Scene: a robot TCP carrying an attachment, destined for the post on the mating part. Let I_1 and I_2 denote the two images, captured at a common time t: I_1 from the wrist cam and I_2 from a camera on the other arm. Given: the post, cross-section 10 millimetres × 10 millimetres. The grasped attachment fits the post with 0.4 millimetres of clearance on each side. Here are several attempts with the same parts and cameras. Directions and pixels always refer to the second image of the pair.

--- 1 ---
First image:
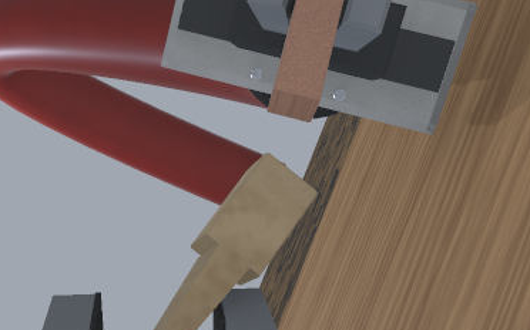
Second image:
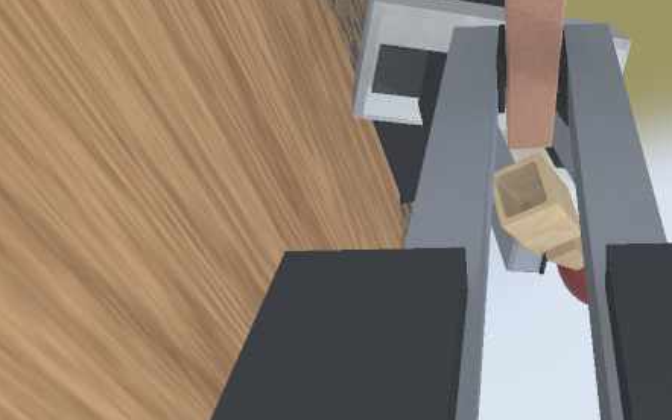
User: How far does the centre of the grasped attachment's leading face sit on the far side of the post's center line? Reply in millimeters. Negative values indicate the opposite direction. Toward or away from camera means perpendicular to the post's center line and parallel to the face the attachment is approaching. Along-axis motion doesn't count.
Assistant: -9

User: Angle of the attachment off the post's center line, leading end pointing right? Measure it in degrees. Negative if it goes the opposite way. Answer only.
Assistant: -20

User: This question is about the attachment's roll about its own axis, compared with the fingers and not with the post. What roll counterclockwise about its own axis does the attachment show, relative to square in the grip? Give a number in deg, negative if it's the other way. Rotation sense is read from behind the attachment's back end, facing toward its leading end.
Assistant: -14

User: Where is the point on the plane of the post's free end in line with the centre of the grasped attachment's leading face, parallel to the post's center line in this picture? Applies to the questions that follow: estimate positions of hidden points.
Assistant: [521, 164]

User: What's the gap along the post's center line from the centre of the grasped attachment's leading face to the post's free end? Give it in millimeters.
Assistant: 14 mm

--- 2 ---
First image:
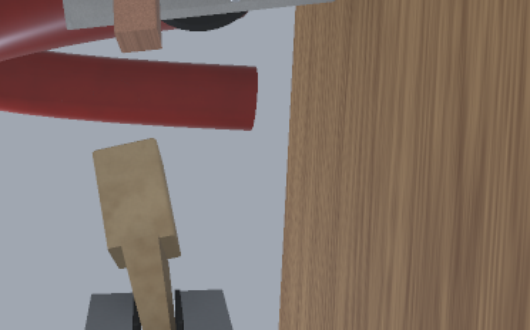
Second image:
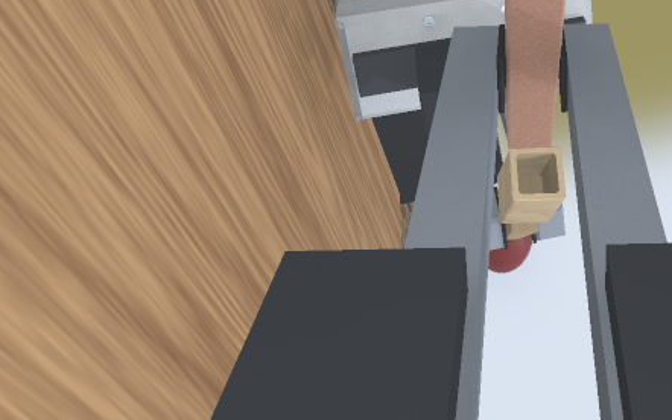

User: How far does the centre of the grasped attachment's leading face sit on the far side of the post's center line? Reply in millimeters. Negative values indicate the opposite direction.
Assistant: 3

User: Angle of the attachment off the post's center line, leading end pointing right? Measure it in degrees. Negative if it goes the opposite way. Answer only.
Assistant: 9

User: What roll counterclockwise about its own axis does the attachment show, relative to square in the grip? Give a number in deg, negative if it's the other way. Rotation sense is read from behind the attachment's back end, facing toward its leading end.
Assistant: 7

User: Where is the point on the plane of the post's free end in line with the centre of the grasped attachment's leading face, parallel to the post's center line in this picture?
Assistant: [541, 118]

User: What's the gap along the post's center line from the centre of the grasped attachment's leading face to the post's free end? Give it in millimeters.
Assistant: 29 mm

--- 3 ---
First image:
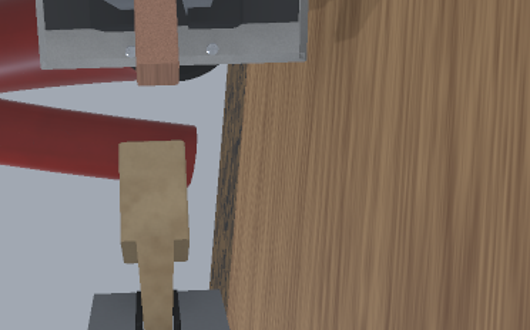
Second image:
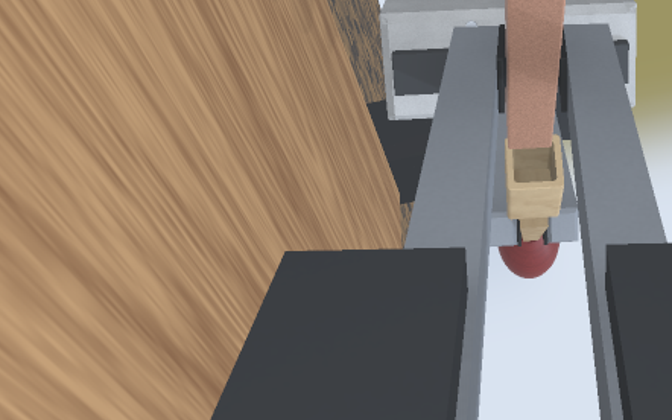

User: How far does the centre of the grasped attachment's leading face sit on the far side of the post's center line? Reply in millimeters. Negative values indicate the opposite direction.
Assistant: 2

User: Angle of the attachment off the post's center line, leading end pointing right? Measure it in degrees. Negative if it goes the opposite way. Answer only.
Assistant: 0

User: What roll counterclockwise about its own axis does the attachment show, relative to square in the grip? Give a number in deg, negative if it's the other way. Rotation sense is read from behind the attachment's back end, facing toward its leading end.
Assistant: 0

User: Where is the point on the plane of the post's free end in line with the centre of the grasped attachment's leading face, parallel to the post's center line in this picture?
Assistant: [536, 120]

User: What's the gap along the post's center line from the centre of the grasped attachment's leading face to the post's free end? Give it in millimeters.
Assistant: 21 mm

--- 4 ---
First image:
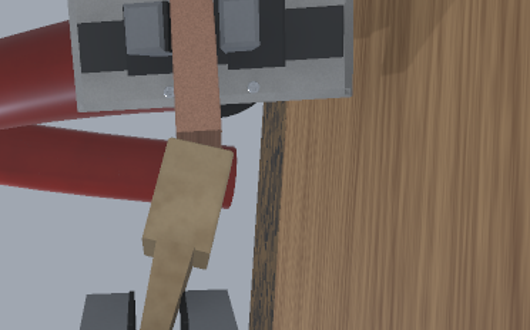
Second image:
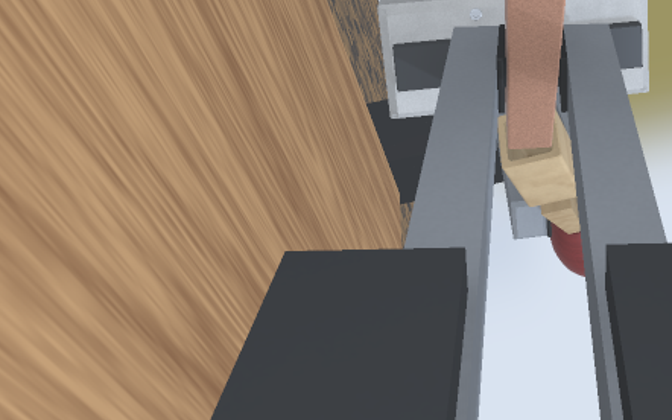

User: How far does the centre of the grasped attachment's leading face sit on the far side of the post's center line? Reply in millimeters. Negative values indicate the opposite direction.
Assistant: 0

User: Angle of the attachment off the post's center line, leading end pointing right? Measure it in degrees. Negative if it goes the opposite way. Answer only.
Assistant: -16

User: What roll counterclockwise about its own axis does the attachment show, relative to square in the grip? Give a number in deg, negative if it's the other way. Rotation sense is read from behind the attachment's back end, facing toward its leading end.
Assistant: 1

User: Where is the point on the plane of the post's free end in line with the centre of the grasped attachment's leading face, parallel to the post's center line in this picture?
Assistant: [528, 127]

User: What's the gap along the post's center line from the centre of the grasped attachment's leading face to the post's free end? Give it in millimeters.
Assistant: 4 mm

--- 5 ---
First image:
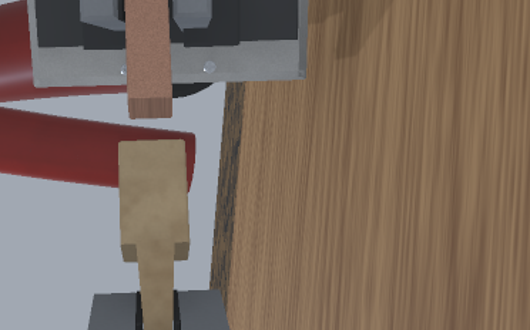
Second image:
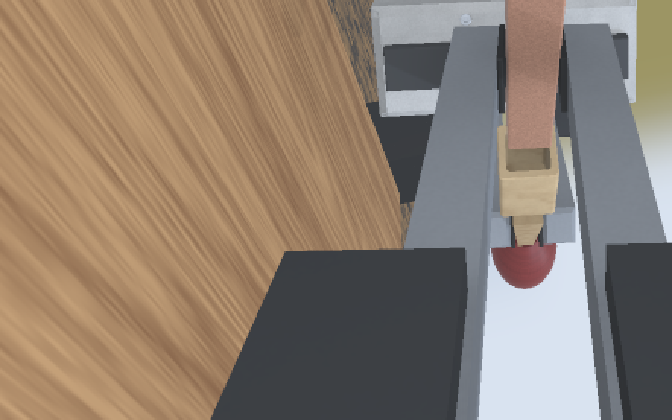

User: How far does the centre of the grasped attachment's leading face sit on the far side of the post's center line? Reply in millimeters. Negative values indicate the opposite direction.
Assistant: 0

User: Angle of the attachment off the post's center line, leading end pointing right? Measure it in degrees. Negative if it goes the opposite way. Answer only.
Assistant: 0

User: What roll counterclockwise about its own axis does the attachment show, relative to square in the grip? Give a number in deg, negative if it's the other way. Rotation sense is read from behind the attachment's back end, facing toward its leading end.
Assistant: 0

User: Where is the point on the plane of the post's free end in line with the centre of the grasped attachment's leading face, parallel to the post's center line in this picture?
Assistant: [528, 128]

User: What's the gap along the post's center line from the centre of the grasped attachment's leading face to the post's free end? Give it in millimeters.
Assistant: 11 mm
